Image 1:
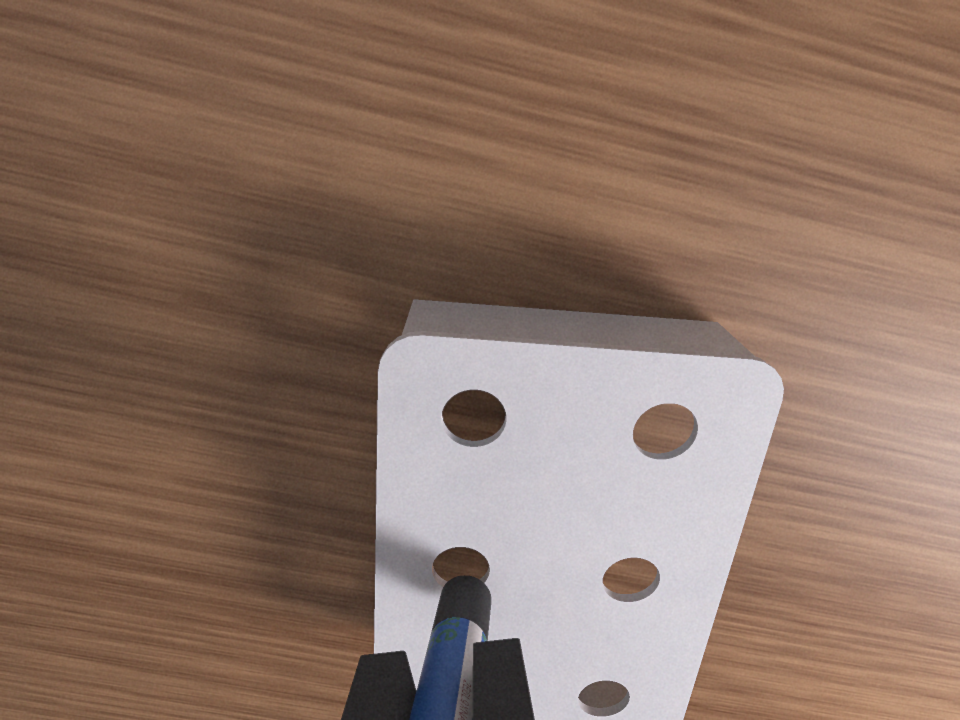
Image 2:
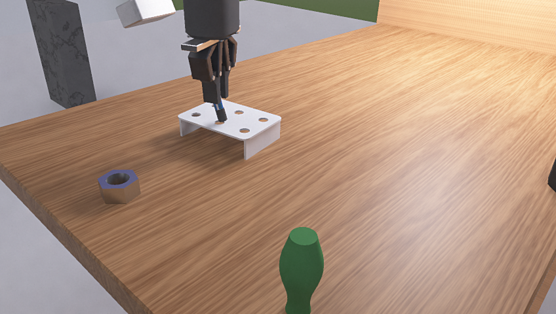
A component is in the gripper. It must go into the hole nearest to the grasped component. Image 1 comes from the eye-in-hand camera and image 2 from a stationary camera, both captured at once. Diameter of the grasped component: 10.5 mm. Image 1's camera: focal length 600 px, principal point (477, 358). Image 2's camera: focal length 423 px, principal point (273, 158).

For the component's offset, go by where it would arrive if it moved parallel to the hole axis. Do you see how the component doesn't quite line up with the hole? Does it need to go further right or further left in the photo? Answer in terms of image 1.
It needs to go further left.
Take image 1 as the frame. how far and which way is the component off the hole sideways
1.3 mm right
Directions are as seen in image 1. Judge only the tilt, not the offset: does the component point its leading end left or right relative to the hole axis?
Right
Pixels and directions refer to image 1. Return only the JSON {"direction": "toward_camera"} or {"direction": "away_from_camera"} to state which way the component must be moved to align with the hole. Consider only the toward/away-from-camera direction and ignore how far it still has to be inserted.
{"direction": "toward_camera"}
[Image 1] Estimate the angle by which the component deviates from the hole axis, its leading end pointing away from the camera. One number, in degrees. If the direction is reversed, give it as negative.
+13
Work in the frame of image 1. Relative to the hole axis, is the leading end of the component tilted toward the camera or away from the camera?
Away
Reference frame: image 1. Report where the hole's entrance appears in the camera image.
(460, 569)
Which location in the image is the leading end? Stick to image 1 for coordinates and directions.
(466, 597)
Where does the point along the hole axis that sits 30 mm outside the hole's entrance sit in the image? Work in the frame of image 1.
(456, 703)
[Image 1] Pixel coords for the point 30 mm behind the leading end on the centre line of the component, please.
(447, 706)
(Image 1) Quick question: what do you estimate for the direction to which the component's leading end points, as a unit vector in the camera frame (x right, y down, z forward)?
[0.08, -0.17, 0.98]
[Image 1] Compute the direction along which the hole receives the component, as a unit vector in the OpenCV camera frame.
[0.00, -0.39, 0.92]
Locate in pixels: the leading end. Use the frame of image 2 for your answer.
(223, 120)
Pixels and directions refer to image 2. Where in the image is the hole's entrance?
(219, 122)
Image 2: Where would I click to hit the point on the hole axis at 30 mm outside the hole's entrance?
(218, 97)
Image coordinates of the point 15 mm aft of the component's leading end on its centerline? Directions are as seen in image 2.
(219, 108)
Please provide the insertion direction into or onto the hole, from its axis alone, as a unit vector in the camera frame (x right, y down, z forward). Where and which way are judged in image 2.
[-0.02, 0.87, 0.49]
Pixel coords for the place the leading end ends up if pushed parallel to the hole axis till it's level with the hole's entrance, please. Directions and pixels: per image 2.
(223, 122)
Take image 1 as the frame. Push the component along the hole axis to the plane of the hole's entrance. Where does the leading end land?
(466, 586)
